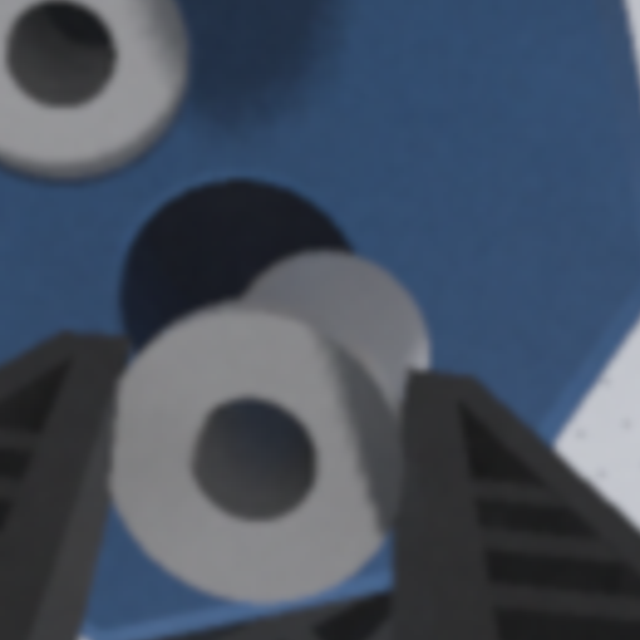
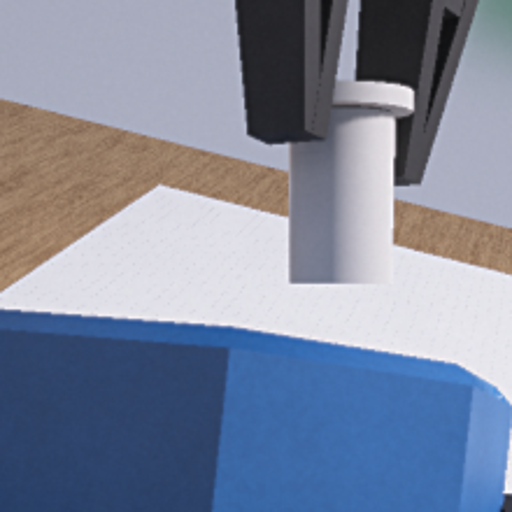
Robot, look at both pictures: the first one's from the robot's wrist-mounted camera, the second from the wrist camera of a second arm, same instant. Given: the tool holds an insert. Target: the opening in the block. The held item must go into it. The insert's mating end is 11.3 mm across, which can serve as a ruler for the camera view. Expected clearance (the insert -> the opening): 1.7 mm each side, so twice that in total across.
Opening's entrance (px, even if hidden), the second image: (303, 363)

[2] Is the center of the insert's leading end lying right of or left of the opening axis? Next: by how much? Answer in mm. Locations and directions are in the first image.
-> 5 mm right

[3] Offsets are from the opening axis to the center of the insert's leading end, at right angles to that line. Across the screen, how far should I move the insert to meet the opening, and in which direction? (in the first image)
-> 5 mm to the left
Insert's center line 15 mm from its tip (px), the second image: (341, 141)
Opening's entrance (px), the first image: (241, 299)
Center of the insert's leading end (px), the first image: (330, 348)
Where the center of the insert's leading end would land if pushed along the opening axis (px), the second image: (330, 370)
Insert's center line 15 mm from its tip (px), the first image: (275, 428)
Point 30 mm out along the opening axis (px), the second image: (335, 79)
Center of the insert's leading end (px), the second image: (340, 283)

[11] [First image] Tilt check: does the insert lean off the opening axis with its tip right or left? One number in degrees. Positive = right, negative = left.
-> 10
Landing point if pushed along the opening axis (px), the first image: (332, 302)

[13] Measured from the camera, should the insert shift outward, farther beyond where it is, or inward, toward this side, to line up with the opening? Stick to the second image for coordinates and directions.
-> Inward

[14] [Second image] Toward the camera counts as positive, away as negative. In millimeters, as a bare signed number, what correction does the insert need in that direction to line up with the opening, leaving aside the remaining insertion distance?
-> 5
